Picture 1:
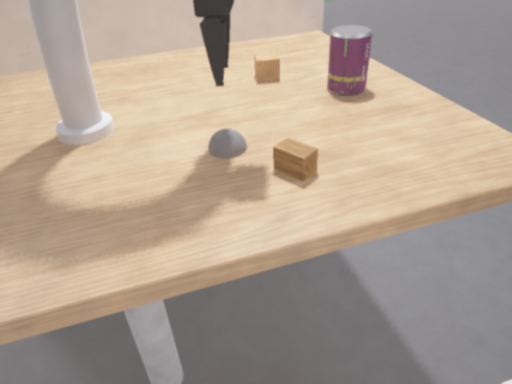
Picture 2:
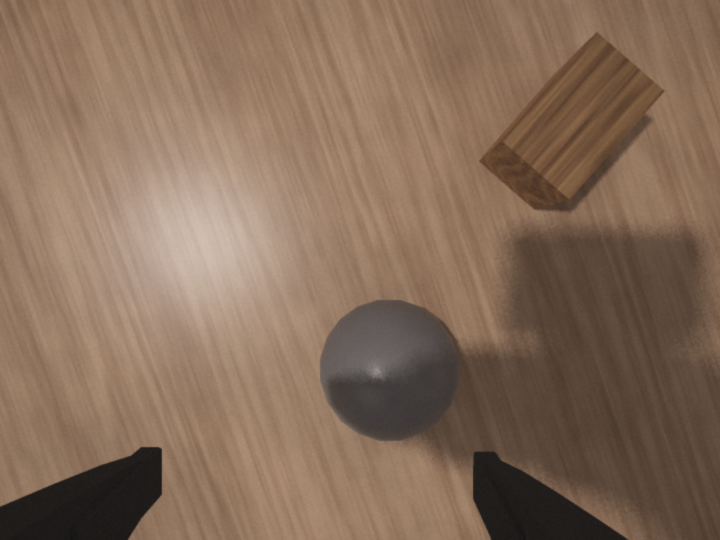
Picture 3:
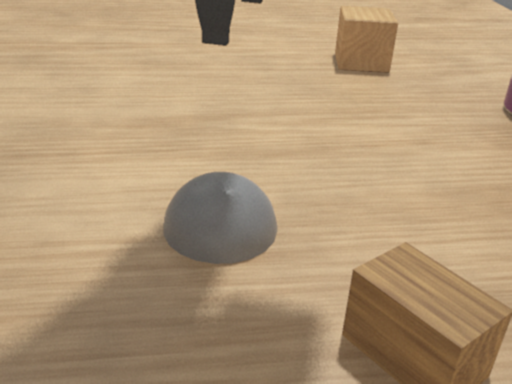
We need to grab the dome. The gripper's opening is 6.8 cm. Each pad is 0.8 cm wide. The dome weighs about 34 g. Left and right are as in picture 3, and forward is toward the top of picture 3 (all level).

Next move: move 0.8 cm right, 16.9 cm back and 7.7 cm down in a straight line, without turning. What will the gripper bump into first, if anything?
Nothing
